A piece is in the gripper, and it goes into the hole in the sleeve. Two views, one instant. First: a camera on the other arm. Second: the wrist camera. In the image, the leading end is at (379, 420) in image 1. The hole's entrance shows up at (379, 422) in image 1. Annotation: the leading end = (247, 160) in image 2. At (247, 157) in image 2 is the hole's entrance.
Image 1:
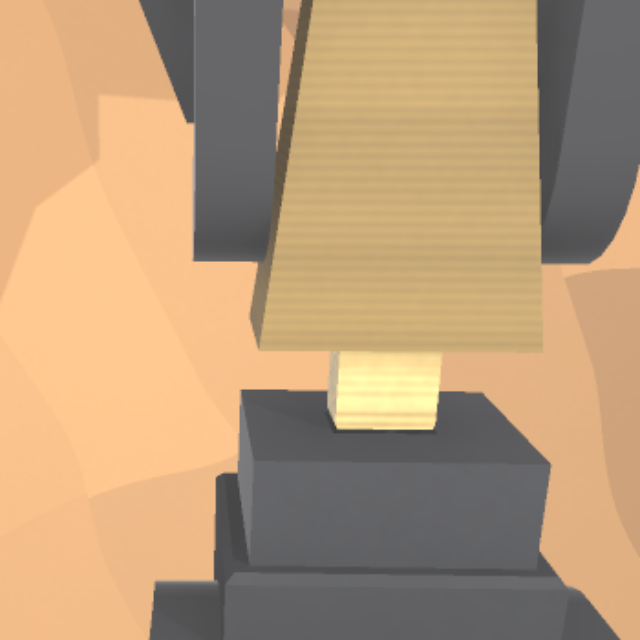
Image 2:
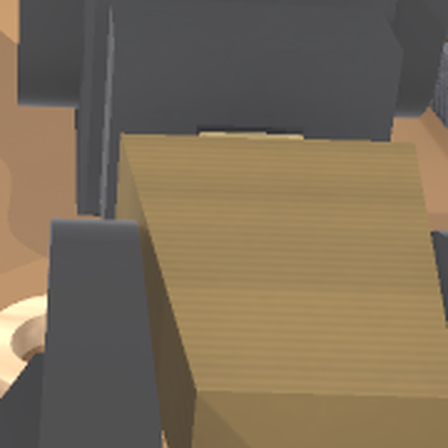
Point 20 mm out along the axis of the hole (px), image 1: (406, 89)
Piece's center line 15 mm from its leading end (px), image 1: (398, 176)
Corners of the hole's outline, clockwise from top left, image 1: (324, 412), (422, 413), (437, 434), (333, 433)
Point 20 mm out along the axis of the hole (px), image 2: (297, 364)
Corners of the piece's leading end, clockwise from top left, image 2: (199, 130), (302, 133), (295, 191), (194, 188)
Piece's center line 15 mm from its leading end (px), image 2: (283, 307)
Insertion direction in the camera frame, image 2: [0.01, -0.41, 0.91]
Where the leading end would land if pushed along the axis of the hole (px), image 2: (247, 159)
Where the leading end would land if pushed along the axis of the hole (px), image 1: (378, 422)
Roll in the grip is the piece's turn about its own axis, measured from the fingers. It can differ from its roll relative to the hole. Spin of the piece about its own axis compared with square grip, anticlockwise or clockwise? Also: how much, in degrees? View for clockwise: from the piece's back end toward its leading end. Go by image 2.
0.0 deg
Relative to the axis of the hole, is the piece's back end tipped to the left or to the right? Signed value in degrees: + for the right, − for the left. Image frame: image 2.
0.2
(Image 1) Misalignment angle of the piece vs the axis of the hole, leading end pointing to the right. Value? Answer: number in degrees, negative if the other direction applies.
0.2
